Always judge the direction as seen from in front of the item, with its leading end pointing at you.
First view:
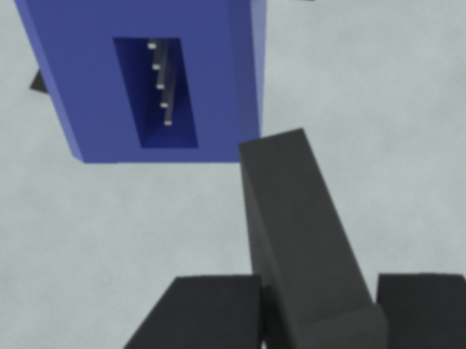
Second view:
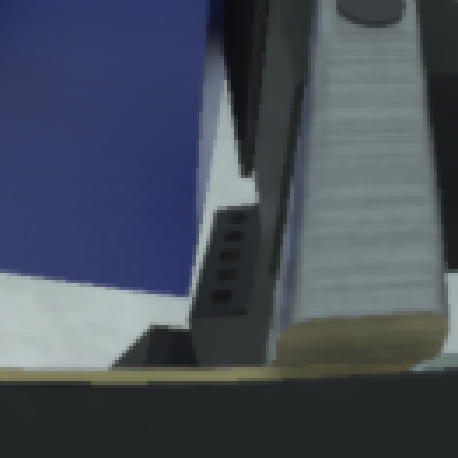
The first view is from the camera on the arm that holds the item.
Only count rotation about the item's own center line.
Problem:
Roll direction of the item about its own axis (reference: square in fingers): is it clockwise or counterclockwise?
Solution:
clockwise

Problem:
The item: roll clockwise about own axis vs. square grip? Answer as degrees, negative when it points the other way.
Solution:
2
